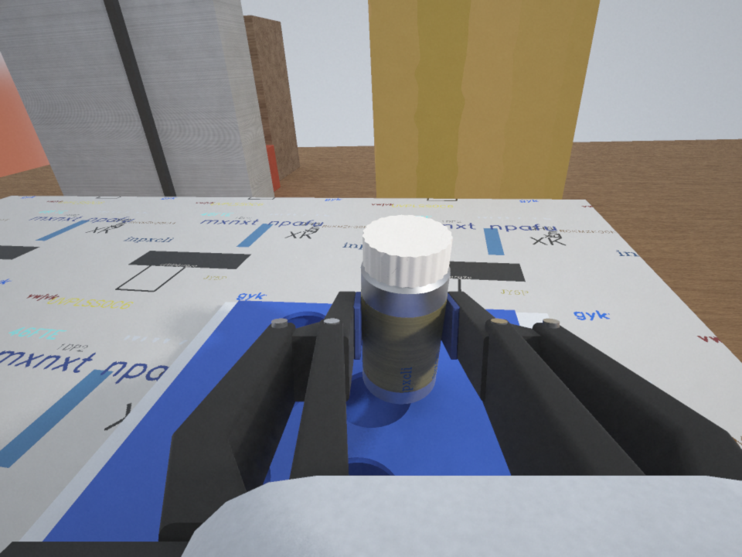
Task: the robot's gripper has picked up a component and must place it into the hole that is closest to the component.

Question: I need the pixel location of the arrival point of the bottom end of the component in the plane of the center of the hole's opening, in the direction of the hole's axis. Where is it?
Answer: (399, 389)
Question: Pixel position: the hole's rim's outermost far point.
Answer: (373, 370)
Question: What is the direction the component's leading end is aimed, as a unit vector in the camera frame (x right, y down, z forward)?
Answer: [0.00, 0.83, 0.56]
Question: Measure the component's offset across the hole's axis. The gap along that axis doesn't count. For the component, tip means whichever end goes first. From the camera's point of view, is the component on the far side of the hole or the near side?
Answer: The far side
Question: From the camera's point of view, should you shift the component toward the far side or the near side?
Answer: The near side
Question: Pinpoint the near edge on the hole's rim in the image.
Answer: (373, 427)
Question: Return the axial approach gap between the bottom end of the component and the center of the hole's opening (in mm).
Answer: 7.8 mm
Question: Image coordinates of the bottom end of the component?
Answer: (398, 376)
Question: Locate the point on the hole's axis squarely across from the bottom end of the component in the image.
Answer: (372, 383)
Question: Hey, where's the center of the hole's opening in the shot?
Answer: (373, 396)
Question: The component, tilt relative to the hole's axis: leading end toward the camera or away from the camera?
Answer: Away
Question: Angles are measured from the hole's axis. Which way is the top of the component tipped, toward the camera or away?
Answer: toward
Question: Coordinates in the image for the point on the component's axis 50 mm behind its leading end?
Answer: (404, 288)
